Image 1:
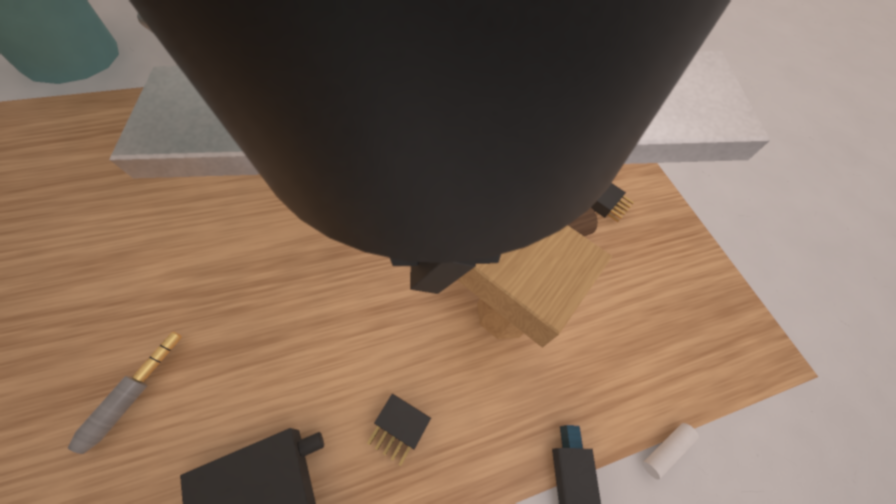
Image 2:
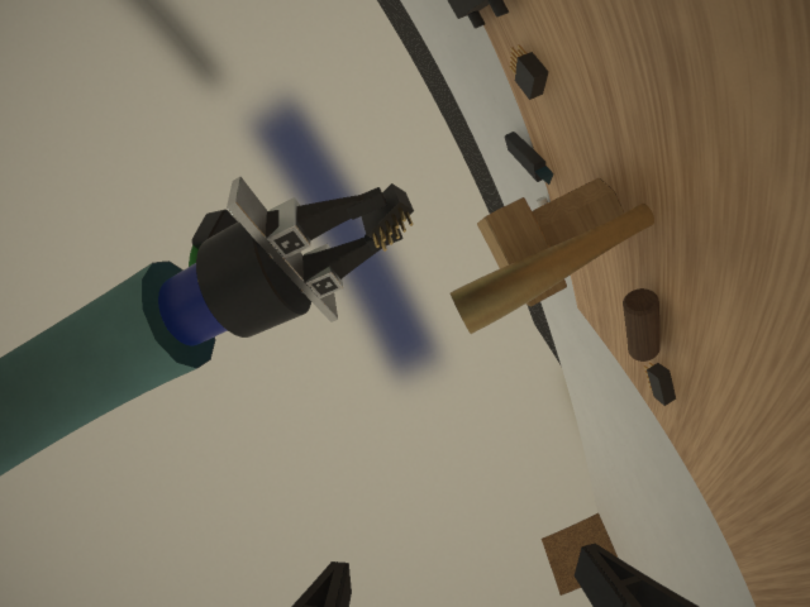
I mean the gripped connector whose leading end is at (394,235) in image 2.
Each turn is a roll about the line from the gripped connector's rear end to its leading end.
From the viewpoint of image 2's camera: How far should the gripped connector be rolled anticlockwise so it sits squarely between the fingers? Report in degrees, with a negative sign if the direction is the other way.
-28
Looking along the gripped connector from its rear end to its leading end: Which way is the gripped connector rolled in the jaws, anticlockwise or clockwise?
Clockwise
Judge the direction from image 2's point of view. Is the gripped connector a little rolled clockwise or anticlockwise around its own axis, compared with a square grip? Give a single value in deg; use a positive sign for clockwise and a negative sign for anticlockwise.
-28
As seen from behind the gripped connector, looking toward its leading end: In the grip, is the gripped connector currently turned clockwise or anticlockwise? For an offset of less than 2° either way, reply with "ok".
Clockwise
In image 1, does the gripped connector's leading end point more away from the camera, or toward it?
Away
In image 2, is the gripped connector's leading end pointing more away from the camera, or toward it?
Toward
